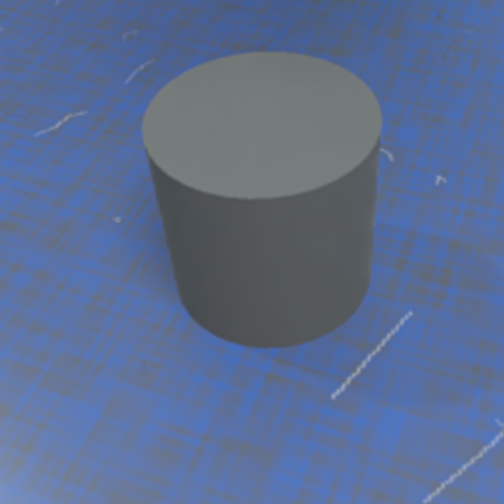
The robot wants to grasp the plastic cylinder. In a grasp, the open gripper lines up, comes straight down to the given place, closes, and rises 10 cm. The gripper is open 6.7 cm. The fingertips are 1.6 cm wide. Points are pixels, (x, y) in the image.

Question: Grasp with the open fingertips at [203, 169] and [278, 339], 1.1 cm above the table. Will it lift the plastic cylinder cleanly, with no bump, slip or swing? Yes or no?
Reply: Yes
